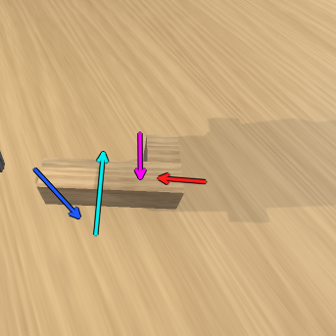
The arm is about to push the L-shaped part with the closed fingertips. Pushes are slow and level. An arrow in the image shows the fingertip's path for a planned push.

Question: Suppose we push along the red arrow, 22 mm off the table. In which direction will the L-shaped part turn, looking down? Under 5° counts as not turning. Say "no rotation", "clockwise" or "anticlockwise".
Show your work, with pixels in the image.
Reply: The push goes from (204, 181) to (159, 178).
In the image, it goes mostly left.
The center of mass is at (122, 178).
The push's line passes through the center of mass.
Pushing left, through the center of mass, slides it with almost no turn.
Answer: no rotation
